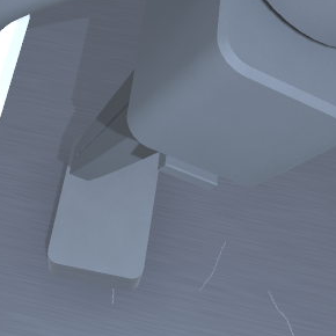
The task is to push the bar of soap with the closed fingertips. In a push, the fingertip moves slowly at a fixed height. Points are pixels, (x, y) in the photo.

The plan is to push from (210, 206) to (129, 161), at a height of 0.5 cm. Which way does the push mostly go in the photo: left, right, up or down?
left

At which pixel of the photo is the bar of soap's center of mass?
(105, 210)

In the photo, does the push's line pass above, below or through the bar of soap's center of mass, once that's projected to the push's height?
Above it

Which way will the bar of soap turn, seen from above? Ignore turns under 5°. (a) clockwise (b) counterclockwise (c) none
b
